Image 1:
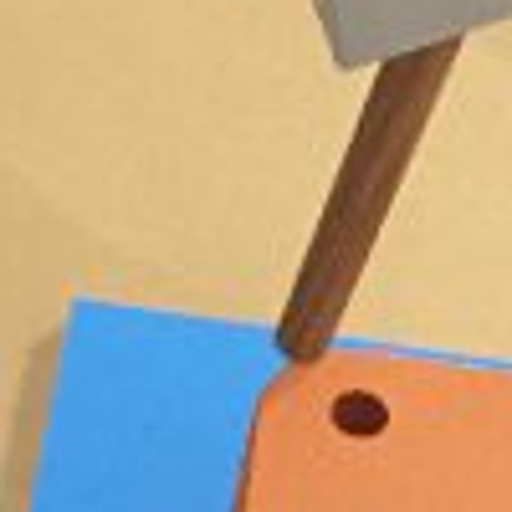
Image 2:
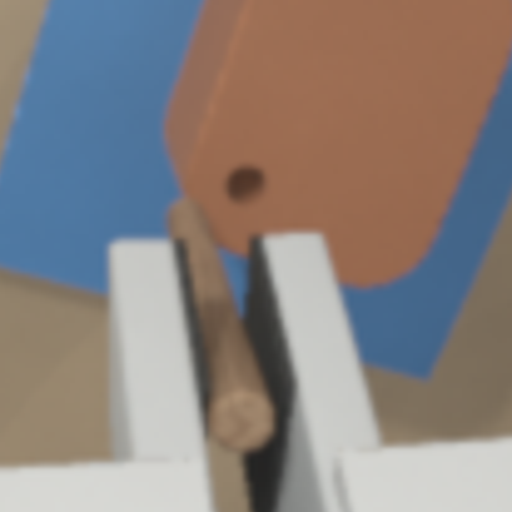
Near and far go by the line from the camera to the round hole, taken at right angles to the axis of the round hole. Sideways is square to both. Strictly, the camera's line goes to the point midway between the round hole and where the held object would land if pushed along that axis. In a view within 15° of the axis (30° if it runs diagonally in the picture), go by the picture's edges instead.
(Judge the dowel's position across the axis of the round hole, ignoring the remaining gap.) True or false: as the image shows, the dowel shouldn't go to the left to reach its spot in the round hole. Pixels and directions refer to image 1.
True

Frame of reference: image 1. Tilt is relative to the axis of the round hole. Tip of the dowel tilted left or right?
Left

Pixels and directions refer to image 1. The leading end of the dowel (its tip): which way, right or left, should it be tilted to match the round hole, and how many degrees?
Right, 6°

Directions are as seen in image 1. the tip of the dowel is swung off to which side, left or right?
left

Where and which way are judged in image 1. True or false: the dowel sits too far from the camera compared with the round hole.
True

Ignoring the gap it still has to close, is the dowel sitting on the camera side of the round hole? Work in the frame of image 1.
No

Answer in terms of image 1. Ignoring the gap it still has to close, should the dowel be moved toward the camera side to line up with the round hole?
Yes

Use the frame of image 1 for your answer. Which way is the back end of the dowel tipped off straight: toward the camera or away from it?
The back end is tipped away from the camera.
